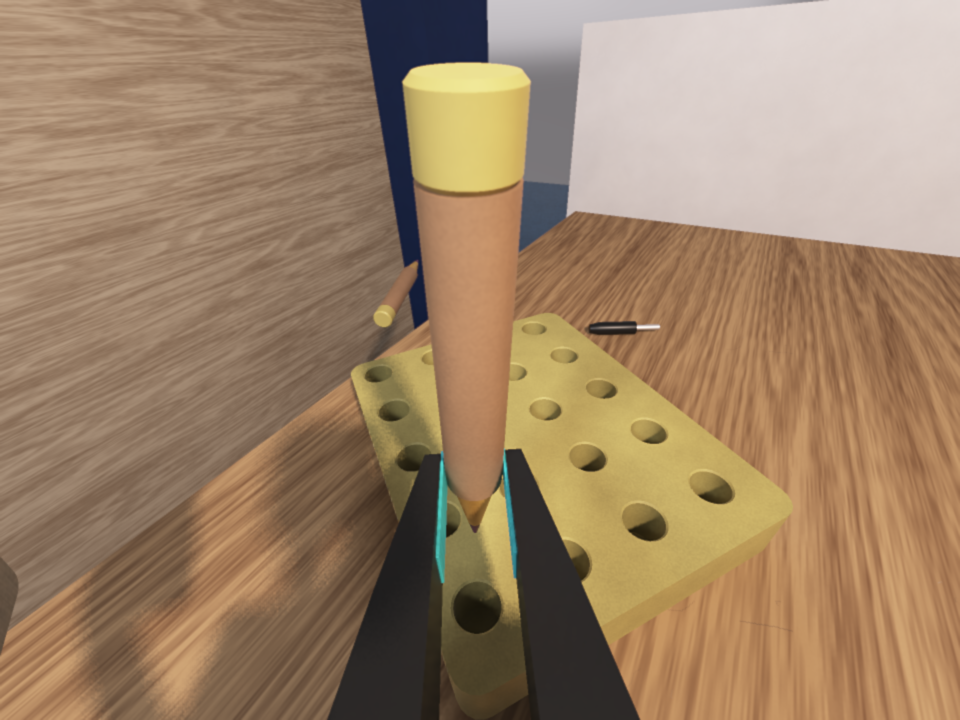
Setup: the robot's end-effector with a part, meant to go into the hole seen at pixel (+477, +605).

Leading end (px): (475, 530)
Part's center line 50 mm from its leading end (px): (473, 438)
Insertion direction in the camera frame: [0.04, 0.79, 0.61]
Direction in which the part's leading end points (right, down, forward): [0.00, 0.72, 0.69]
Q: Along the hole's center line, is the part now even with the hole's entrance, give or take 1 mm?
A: No
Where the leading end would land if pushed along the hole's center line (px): (477, 559)
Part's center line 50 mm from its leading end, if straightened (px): (465, 422)
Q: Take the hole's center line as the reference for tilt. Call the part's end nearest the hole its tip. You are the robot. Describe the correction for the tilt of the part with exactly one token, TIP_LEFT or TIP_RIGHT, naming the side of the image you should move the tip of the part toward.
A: TIP_RIGHT
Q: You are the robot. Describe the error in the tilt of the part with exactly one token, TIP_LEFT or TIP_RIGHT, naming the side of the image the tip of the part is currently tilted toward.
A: TIP_LEFT
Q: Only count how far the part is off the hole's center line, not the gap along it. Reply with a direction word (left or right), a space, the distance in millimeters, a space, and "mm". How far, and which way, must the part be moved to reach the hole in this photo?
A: left 1.6 mm
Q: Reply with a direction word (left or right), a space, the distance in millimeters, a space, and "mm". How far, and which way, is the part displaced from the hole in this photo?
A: right 1.6 mm
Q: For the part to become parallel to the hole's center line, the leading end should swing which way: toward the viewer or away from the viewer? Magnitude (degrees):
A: Toward, 6°
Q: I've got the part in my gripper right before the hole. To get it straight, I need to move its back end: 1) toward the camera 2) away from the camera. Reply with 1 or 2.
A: 2
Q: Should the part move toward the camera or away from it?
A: toward
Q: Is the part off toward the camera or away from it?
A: away
